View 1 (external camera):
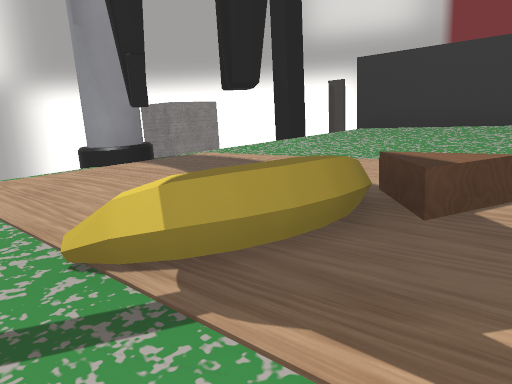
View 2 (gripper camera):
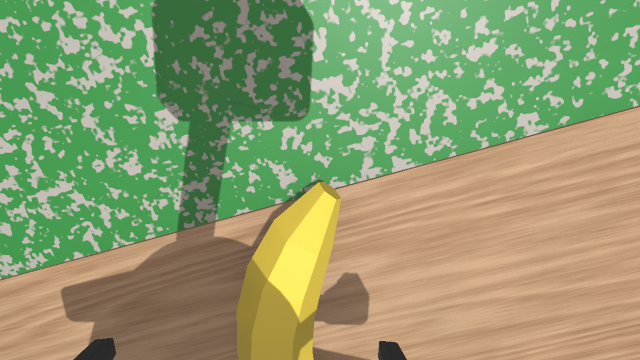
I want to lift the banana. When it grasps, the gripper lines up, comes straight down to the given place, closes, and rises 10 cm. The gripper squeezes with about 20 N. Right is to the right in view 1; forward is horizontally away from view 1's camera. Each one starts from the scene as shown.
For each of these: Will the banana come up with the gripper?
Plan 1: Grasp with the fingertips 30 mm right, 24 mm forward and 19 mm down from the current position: No.
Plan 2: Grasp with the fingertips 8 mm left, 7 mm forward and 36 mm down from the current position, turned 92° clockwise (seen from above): No.
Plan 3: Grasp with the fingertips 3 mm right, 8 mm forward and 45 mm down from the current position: Yes.
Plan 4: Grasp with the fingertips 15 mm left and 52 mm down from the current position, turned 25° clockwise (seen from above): Yes.
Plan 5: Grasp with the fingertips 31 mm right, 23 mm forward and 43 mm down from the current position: Yes.
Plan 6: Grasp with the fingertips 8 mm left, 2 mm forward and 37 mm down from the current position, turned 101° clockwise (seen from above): No.
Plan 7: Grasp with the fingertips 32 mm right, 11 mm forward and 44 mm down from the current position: Yes.
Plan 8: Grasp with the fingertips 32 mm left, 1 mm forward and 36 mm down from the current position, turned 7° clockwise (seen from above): No.
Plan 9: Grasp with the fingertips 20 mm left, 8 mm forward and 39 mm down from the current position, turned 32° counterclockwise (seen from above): No.
